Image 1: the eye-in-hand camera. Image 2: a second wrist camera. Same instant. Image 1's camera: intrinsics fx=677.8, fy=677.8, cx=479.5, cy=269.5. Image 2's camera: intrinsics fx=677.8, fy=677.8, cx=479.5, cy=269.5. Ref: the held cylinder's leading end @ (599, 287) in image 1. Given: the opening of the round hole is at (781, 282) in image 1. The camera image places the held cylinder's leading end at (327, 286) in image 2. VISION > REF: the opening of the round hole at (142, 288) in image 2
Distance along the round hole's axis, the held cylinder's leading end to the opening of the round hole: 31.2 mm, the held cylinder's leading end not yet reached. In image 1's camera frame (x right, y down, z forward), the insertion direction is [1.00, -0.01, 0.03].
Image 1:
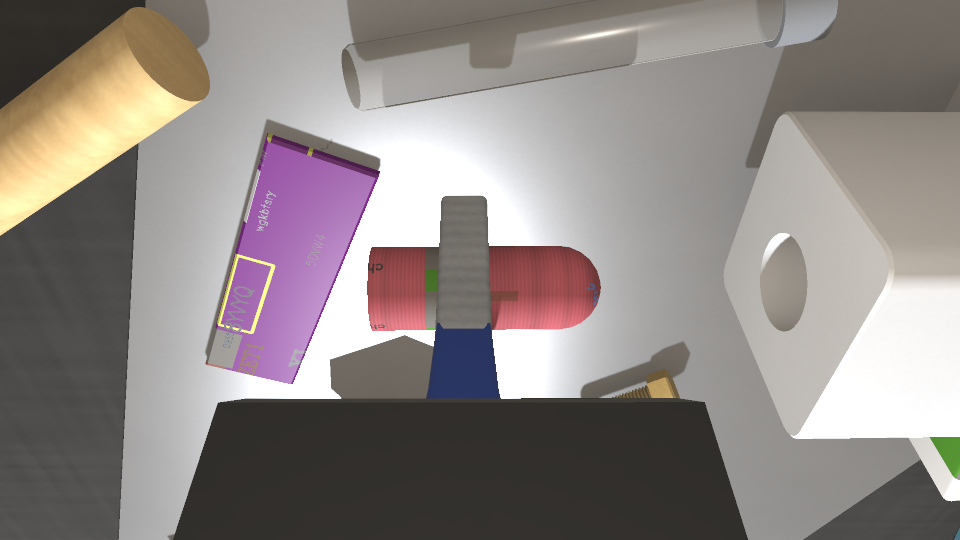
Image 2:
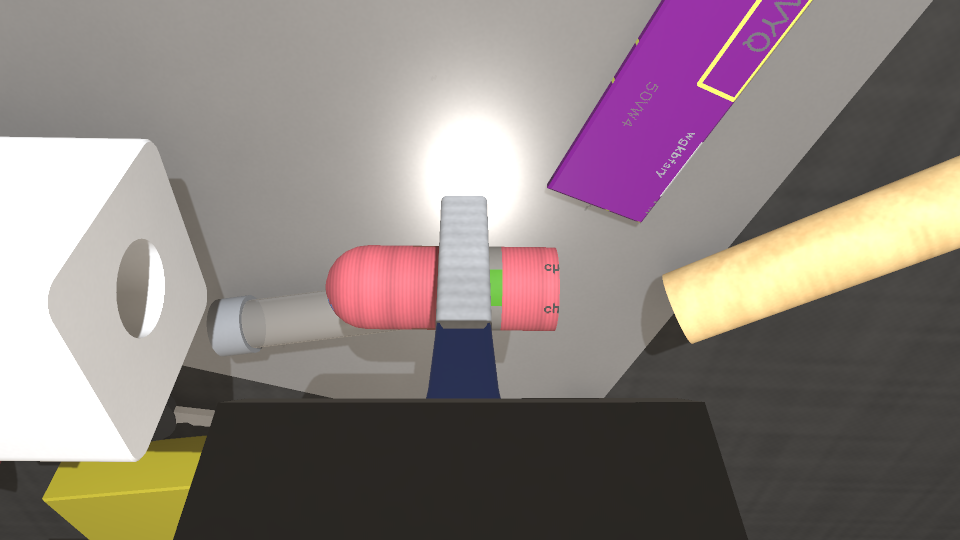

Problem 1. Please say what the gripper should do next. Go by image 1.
It's lined up and straight, so slide it straight in.
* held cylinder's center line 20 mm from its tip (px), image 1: (481, 288)
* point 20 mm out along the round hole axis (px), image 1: (665, 282)
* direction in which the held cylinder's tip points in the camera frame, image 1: [1.00, -0.01, 0.03]
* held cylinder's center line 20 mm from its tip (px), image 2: (446, 287)
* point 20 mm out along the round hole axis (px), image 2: (261, 289)
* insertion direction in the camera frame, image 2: [-1.00, -0.01, -0.01]
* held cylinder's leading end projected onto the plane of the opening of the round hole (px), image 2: (140, 284)
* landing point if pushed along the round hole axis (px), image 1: (780, 286)
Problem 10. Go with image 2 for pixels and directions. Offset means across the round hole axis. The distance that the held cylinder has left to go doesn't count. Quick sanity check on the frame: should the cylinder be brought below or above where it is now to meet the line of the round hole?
Below
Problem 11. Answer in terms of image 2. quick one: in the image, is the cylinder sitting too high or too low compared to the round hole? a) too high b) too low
a
